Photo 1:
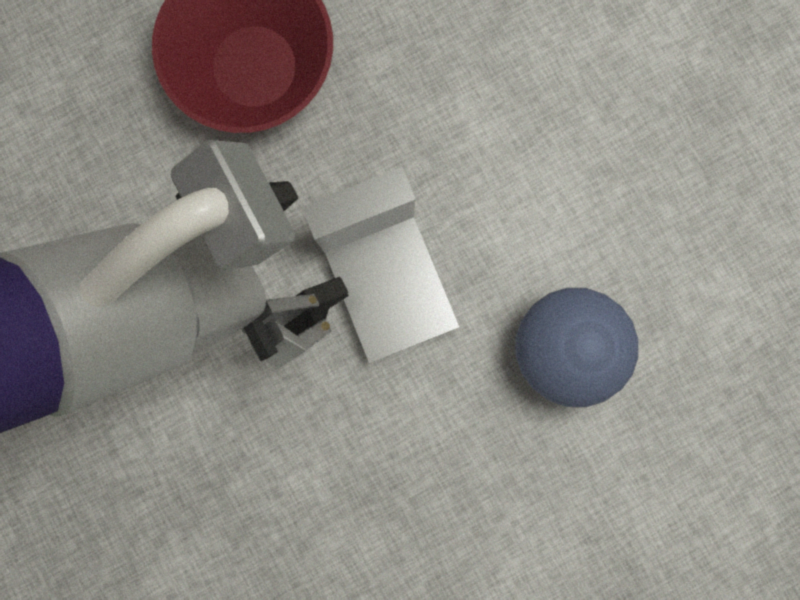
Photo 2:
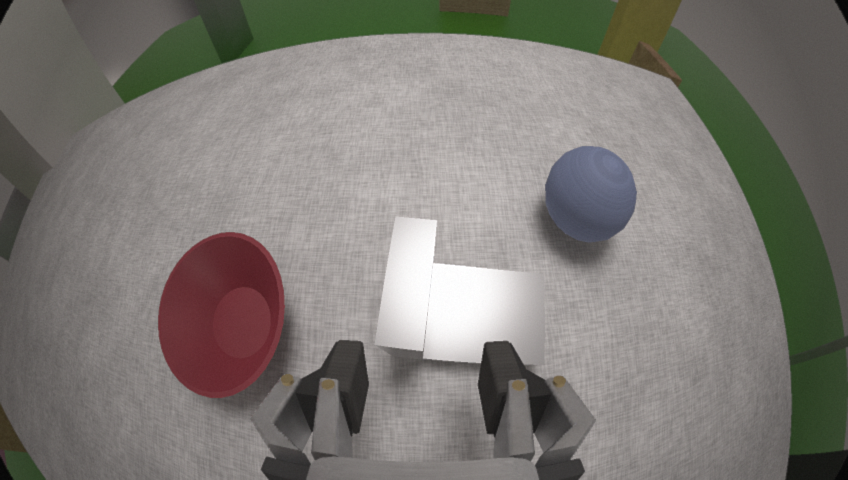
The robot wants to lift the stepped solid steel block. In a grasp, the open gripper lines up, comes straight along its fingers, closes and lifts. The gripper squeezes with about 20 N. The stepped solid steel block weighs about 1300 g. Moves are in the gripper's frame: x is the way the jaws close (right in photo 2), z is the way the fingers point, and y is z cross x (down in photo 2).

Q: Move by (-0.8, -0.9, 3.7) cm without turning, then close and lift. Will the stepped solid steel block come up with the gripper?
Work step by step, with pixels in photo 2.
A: Open fingertips: (361, 302) and (455, 303)
Their height above the table: 4.5 cm
Way in: clear.
The fingers overlap it by 3.8 cm from their tips.
Width at the pads: 2.2 cm
Once gripped, the pads press on it head-on.
Weight: about 1300 g
Center of mass: (449, 309)
The pads can hold that.
Answer: Yes
